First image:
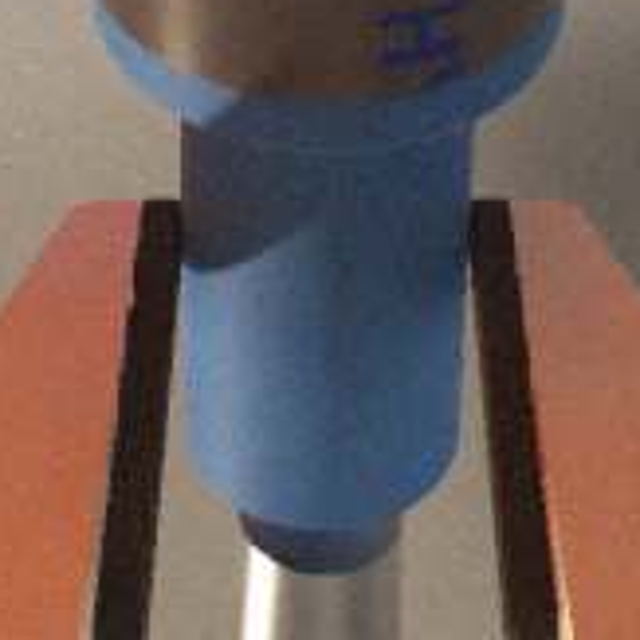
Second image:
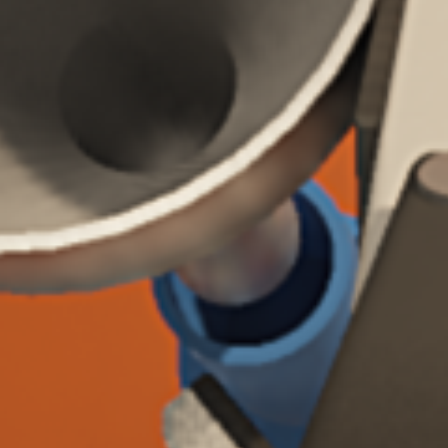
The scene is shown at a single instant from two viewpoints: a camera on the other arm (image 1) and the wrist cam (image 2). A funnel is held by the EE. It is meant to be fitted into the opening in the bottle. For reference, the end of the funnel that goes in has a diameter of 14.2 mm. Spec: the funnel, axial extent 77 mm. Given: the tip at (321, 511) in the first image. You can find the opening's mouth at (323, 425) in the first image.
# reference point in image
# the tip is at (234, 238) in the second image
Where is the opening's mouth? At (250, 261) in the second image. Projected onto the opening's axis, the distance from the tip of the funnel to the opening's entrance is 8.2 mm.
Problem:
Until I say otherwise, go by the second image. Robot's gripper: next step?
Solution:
Tilt the funnel's rear end 2.2° left, pivoting on its tip. Then guide it straight in.
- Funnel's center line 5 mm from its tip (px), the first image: (318, 563)
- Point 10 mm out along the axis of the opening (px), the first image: (321, 529)
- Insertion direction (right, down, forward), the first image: [0.01, -0.86, -0.51]
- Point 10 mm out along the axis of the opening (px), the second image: (229, 233)
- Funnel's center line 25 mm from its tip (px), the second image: (188, 157)
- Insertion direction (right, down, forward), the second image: [0.06, 0.46, 0.89]
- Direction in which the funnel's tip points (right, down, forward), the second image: [0.02, 0.46, 0.89]
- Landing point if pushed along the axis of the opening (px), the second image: (251, 261)
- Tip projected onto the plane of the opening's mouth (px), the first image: (322, 425)
